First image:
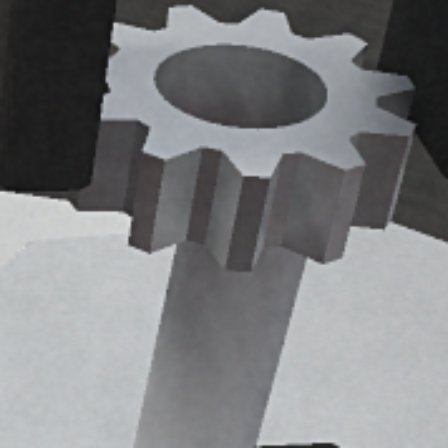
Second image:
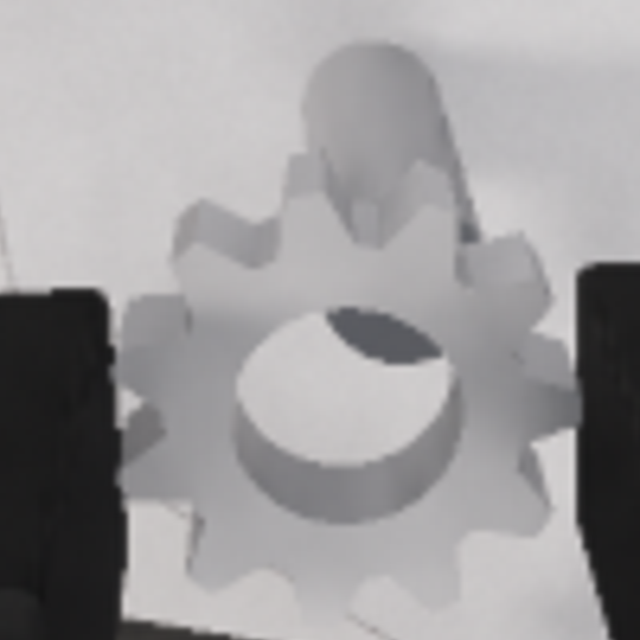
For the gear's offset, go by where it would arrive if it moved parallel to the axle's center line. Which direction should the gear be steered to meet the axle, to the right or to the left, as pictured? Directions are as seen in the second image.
It should be steered to the right.
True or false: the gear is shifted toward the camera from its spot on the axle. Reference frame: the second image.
False
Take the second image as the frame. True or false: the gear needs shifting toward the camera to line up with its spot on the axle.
True
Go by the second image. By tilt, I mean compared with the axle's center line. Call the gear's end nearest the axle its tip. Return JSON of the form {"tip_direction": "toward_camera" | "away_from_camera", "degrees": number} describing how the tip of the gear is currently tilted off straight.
{"tip_direction": "away_from_camera", "degrees": 2}
